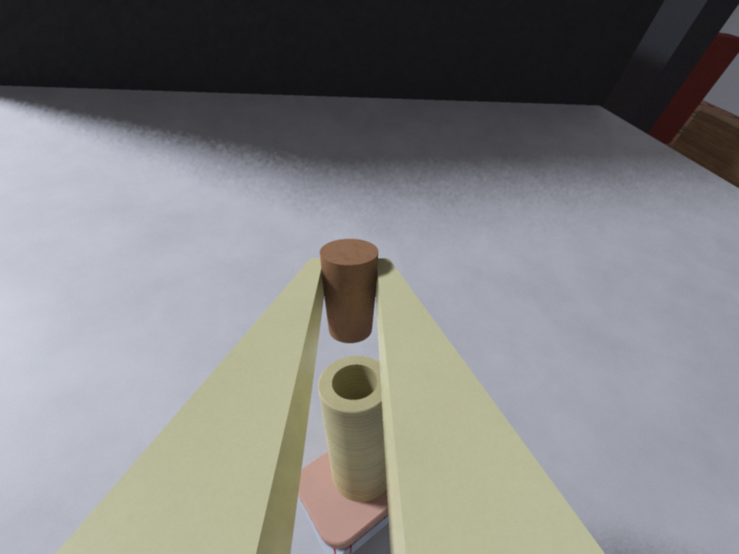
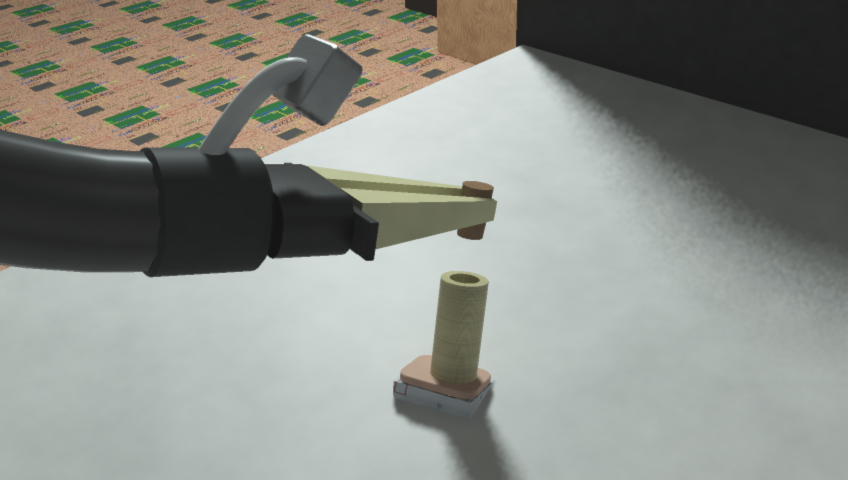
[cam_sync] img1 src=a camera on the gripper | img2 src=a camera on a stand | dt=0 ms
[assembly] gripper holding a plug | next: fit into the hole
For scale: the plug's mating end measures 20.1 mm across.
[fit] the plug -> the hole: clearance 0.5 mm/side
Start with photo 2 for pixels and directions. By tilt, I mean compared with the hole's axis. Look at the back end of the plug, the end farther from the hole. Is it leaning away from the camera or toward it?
Toward it
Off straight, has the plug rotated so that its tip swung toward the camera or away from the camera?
Away from the camera
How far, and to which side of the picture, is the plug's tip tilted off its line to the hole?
3° to the left
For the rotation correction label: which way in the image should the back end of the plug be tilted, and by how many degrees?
Left, 3°
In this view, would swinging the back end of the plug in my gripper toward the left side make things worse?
No
